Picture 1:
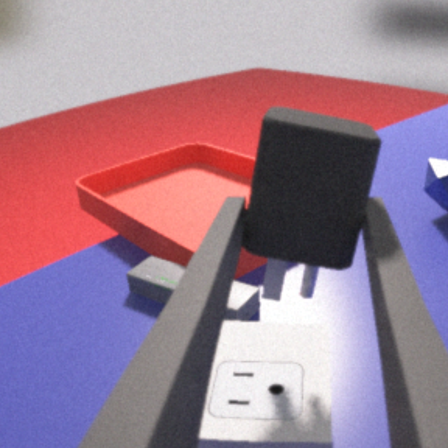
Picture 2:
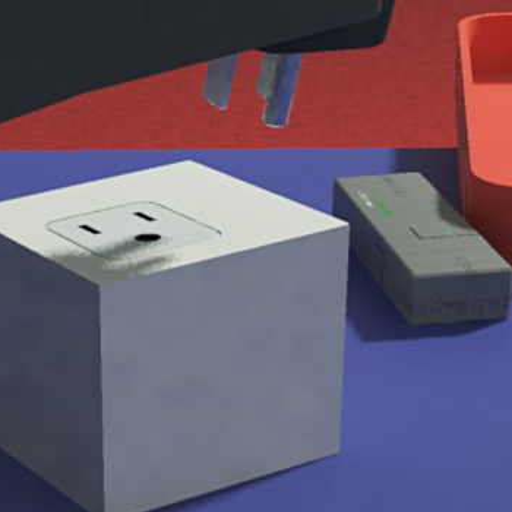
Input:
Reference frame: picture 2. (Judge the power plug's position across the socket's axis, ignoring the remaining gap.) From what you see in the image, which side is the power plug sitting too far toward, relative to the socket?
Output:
The right
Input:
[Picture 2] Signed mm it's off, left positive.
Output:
-24 mm
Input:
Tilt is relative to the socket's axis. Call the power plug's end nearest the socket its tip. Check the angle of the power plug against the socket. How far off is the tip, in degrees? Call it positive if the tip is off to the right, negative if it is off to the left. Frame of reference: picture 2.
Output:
-11°
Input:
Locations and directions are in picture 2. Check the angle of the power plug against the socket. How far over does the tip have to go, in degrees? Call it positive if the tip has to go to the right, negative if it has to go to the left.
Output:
+11°
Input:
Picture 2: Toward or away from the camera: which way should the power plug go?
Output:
Toward the camera
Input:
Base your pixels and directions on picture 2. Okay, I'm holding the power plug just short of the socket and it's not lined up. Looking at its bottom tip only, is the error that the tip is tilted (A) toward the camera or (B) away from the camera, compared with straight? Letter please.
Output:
B
